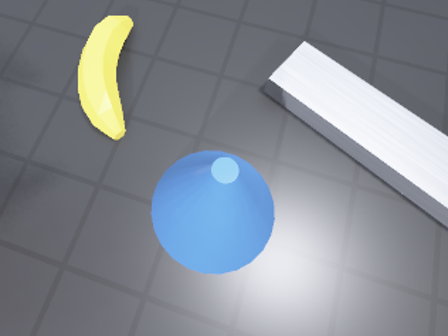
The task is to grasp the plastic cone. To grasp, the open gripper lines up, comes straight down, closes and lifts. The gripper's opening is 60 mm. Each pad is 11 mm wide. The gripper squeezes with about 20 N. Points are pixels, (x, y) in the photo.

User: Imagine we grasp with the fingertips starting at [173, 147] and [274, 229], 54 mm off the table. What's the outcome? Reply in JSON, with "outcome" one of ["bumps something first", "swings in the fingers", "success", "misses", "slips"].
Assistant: {"outcome": "success"}
